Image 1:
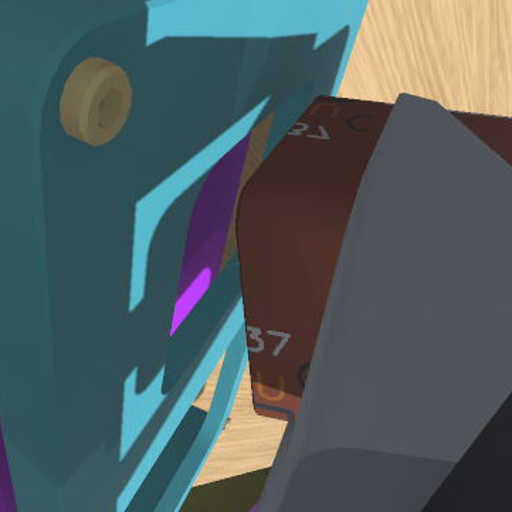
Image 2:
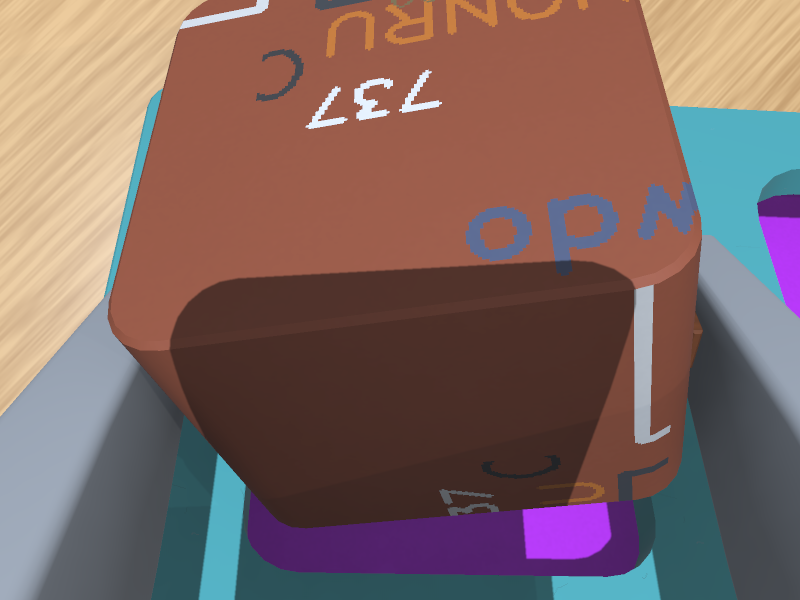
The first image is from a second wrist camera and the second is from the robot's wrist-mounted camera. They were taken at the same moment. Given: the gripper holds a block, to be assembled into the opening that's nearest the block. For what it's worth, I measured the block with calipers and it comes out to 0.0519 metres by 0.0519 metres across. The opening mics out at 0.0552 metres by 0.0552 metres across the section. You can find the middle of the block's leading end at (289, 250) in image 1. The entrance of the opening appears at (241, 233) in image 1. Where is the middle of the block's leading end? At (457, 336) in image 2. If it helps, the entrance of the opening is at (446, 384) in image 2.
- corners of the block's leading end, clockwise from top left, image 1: (321, 90), (318, 276), (254, 423), (232, 198)
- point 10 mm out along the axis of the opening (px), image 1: (285, 253)
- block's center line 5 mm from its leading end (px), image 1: (312, 254)
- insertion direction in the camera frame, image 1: [-0.91, -0.41, -0.01]
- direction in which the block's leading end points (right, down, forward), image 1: [-0.98, -0.16, 0.15]
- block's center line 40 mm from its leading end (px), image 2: (391, 118)
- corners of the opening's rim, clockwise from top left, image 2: (271, 229), (605, 242), (665, 577), (237, 571)
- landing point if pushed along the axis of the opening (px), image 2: (448, 372)
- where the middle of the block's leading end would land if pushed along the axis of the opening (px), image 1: (244, 230)
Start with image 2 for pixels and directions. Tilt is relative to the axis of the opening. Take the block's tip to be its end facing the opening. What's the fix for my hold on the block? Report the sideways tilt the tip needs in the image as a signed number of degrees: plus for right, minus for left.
-16.9°
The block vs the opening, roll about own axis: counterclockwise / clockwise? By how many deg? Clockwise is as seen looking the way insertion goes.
clockwise, 0.3°
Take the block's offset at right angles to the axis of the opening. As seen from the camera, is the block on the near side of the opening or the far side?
far
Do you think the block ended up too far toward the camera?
No
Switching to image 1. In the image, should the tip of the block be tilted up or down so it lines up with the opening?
up
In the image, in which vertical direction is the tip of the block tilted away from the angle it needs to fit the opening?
Down
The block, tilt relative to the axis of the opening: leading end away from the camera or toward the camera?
away
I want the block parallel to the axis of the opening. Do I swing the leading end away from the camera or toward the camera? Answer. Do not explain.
toward
